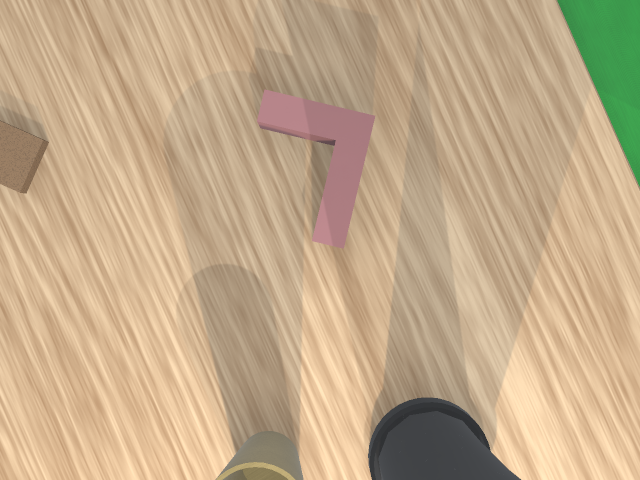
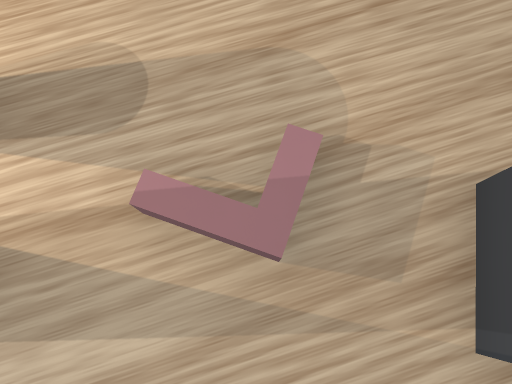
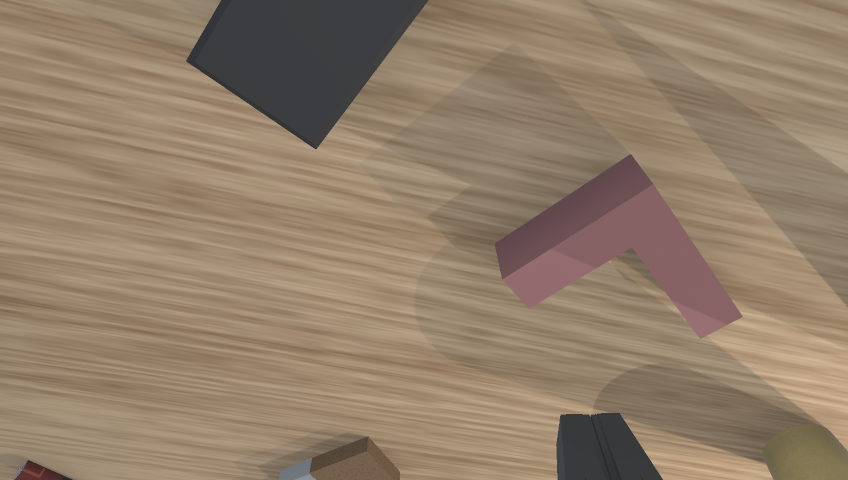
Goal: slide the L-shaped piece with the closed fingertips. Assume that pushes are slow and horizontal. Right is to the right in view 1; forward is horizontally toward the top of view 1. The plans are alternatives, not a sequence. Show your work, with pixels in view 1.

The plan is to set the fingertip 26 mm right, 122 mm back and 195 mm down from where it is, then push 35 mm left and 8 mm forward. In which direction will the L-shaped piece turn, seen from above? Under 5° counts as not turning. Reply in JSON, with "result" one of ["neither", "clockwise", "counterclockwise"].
Center of mass: (327, 157)
Path: (386, 172) to (340, 161)
The line of the push goes through the center of mass.
That leaves almost no lever to turn it.
Answer: {"result": "neither"}

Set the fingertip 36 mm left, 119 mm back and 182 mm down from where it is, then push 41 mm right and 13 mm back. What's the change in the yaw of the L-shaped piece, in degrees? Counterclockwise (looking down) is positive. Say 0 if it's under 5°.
Center of mass: (327, 157)
Path: (303, 167) to (359, 185)
Looking along the push, its line passes 12 mm right of the center of mass.
Pushing on the right turns it counterclockwise.
Answer: 23

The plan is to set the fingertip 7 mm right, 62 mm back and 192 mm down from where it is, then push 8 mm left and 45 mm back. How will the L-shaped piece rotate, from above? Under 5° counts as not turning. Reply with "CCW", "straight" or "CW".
Center of mass: (327, 157)
Path: (361, 92) to (350, 151)
Looking along the push, its line passes 16 mm left of the center of mass.
Pushing on the left turns it clockwise.
Answer: CW

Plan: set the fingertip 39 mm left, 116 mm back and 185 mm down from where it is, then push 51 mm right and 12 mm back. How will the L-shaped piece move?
Center of mass: (327, 157)
Path: (300, 163) to (368, 179)
Looking along the push, its line passes 9 mm right of the center of mass.
Pushing on the right turns it counterclockwise.
Answer: It slides, and turns counterclockwise by about 25° (seen from above).

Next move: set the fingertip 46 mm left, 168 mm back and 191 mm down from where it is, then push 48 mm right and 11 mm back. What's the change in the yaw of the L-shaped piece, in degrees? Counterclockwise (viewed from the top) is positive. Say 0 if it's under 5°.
Center of mass: (327, 157)
Path: (291, 232) to (354, 248)
Looking along the push, its line passes 60 mm right of the center of mass.
Pushing on the right turns it counterclockwise.
Answer: 25
